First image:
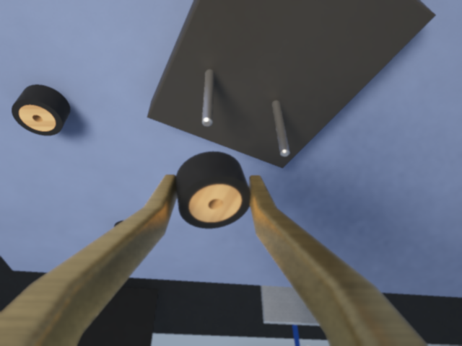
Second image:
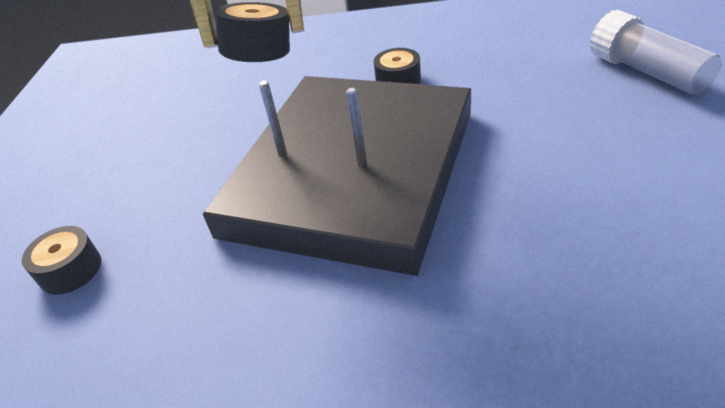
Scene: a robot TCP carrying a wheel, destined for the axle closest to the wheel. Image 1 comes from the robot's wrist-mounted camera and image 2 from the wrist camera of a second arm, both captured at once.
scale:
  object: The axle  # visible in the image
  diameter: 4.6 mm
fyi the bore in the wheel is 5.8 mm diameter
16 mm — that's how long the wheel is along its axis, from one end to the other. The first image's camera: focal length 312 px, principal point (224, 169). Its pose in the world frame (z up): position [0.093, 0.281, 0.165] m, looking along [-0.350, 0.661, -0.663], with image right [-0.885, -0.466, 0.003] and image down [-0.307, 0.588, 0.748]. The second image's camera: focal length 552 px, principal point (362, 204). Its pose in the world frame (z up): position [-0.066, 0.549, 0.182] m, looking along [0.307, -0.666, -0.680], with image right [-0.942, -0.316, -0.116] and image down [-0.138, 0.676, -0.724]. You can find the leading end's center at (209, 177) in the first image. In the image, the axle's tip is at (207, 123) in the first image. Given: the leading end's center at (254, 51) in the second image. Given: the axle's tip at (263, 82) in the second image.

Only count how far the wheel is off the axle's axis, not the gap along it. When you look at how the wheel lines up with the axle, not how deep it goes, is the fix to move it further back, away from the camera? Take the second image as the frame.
Yes
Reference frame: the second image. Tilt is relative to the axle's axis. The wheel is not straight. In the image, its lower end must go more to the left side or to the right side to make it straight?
right
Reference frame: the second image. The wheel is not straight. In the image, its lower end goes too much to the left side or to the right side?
left
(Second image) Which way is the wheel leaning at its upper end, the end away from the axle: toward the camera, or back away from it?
Back away from it
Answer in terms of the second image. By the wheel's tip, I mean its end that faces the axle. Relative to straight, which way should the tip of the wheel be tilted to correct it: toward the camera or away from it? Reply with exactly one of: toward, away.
away
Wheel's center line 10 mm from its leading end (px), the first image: (213, 193)
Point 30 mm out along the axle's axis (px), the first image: (204, 175)
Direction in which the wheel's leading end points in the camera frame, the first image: [-0.19, -0.63, 0.76]
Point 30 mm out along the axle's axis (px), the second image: (245, 18)
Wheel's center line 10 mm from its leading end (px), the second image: (253, 26)
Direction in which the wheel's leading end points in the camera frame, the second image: [-0.05, 0.84, 0.54]
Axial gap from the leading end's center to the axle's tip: 20.9 mm
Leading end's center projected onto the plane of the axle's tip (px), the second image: (266, 95)
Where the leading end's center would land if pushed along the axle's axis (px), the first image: (210, 143)
